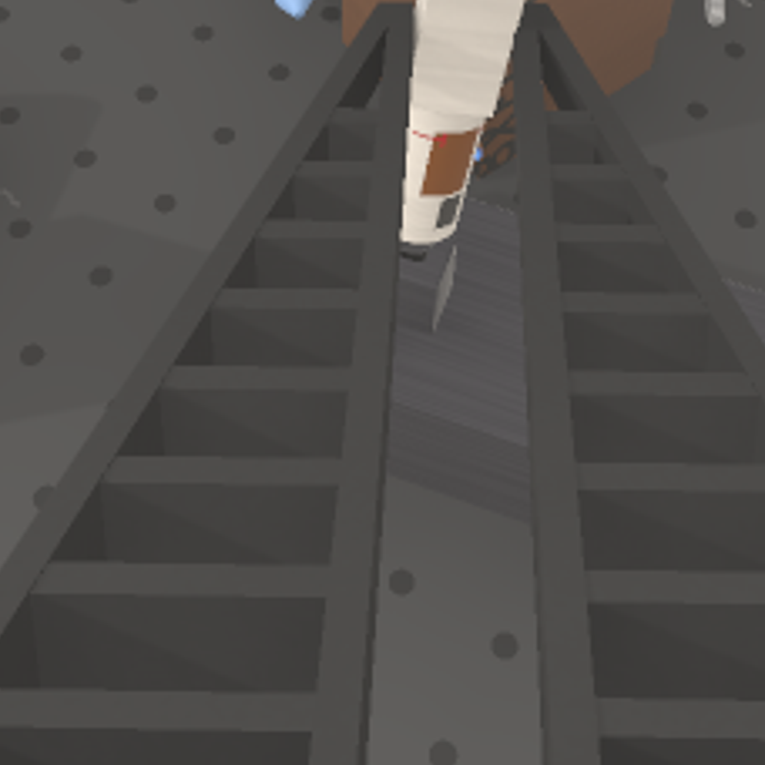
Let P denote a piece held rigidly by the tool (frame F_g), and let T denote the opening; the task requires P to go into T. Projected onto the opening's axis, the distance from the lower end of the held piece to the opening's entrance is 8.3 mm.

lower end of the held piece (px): (409, 247)
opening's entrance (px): (403, 247)
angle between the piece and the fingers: 67 degrees
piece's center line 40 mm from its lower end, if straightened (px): (424, 33)
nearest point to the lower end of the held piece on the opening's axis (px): (406, 209)
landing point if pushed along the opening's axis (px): (406, 285)
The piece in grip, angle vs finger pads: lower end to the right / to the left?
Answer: left
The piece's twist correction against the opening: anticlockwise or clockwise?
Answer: The twist correction is clockwise.
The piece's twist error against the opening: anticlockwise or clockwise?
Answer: The twist error is anticlockwise.
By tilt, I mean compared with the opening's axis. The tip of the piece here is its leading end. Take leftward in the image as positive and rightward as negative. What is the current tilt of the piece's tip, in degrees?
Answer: 5°
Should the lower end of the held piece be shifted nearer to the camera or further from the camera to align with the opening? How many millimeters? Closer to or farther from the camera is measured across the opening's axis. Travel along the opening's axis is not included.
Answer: further, 5.5 mm
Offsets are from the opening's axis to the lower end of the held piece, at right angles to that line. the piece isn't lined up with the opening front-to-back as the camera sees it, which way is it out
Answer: forward, toward the camera
